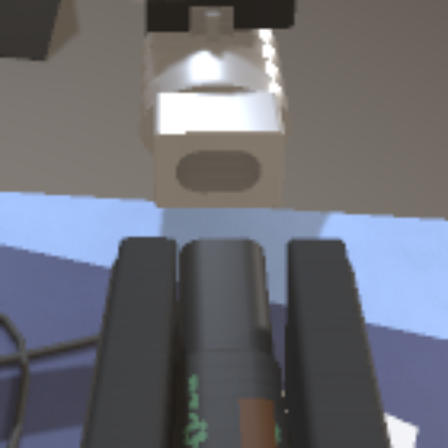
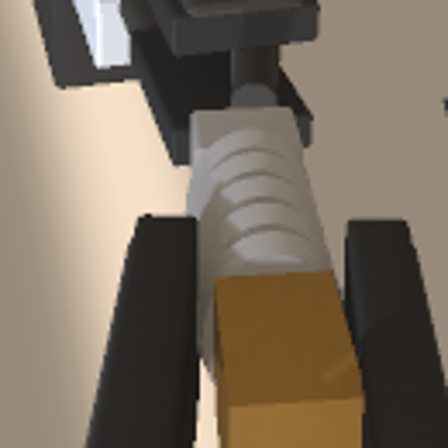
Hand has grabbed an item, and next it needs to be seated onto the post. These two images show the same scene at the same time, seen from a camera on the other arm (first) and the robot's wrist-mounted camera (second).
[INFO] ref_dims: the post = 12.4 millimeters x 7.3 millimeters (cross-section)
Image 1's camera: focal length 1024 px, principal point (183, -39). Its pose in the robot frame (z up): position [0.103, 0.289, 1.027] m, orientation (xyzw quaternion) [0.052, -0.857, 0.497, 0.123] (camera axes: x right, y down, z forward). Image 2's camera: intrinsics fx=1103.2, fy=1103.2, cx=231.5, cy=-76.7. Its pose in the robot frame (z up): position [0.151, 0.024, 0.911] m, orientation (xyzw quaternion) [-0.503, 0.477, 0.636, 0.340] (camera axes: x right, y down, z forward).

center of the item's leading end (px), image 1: (218, 171)
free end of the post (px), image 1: (221, 255)
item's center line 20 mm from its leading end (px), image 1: (212, 96)
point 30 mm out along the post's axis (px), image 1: (214, 111)
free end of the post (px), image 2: (253, 117)
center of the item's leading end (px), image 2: (241, 167)
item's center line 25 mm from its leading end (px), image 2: (260, 272)
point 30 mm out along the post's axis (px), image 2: (250, 228)
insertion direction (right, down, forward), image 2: [0.03, -0.34, 0.94]
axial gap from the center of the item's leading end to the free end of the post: 15 mm
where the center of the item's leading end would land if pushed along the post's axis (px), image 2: (243, 118)
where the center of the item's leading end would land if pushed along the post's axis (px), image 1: (222, 247)
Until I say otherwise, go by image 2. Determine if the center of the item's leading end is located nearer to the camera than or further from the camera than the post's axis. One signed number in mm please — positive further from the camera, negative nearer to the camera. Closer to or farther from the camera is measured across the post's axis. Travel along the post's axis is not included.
0
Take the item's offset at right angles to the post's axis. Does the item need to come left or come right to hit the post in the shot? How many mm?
Right, 2 mm
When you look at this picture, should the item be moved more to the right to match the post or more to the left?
right
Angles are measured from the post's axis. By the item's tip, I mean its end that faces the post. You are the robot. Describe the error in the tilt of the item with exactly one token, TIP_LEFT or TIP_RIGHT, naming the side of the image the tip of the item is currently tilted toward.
TIP_LEFT
